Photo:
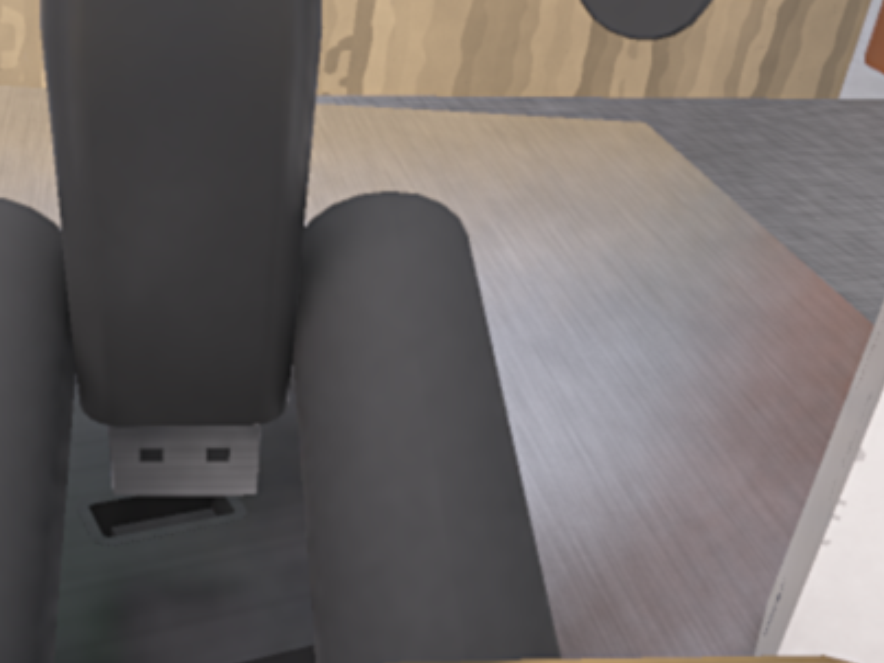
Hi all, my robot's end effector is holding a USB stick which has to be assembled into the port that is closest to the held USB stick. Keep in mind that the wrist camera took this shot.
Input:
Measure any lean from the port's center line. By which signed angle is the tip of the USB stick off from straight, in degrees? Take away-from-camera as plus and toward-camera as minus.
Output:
+18°
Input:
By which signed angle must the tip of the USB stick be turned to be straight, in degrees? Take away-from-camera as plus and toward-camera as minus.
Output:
-18°
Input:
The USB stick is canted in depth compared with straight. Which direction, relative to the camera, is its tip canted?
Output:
Away from the camera
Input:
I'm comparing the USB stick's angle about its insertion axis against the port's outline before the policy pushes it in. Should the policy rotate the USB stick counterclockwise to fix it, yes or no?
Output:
Yes.
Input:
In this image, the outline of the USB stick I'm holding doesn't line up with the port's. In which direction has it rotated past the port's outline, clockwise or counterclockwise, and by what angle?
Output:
Clockwise, 21°.
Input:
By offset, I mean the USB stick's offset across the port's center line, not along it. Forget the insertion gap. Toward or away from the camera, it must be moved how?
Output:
Away from the camera
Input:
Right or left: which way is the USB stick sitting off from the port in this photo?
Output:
right
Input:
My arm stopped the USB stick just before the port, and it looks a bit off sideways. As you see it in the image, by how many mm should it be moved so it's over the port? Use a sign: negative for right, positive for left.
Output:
+1.7 mm
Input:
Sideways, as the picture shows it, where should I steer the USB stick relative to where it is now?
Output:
Further left
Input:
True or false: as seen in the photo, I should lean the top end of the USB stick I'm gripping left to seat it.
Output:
False
